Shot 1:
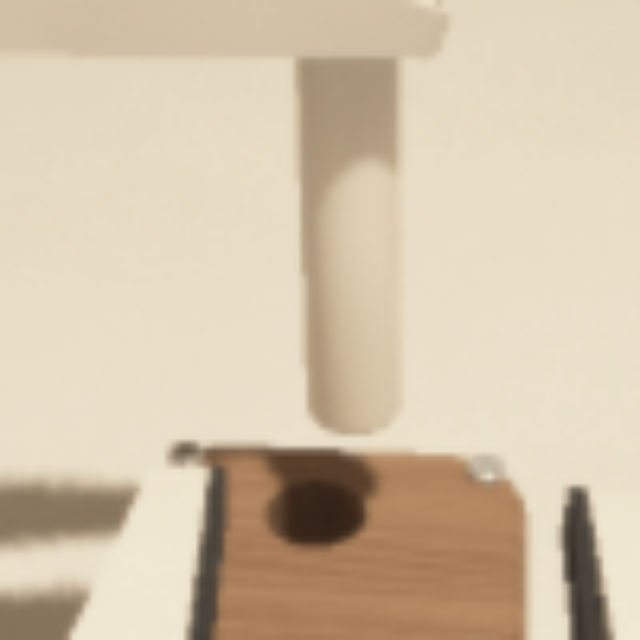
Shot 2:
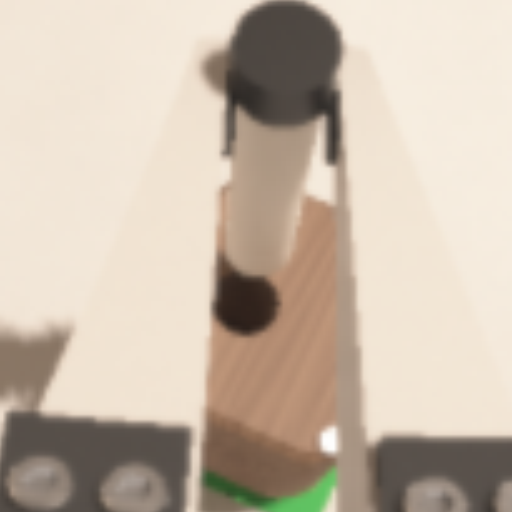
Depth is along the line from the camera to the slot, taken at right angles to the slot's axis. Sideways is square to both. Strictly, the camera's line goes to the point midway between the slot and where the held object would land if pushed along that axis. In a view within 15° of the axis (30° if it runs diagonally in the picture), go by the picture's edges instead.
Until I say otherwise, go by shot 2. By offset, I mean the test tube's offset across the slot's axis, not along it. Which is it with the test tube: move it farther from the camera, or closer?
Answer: Move it closer to the camera, 5.1 mm.
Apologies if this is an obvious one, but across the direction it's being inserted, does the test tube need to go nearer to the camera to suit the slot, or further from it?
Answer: nearer
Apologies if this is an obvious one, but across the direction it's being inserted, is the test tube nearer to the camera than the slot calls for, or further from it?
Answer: further
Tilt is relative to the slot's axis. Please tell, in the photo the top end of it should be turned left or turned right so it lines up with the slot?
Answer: right
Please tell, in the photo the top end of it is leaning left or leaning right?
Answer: left
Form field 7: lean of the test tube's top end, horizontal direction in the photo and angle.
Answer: Left, 4.4°
